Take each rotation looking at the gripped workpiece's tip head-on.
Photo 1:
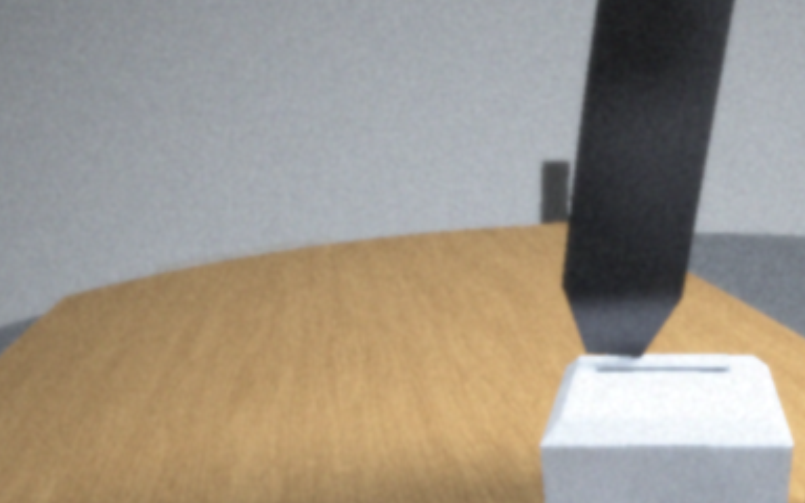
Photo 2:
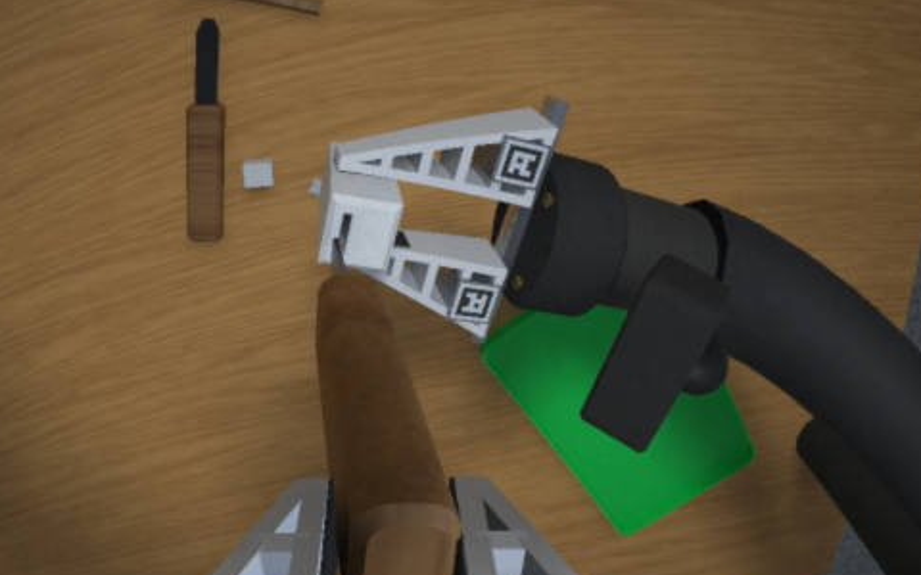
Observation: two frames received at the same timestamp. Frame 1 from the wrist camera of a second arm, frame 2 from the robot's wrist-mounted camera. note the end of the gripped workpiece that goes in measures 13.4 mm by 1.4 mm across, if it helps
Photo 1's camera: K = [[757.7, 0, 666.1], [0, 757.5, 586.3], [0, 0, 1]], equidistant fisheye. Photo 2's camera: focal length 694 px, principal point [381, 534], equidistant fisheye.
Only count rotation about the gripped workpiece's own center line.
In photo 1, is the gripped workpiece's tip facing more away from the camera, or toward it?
Away

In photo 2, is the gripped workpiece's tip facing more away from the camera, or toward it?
Away
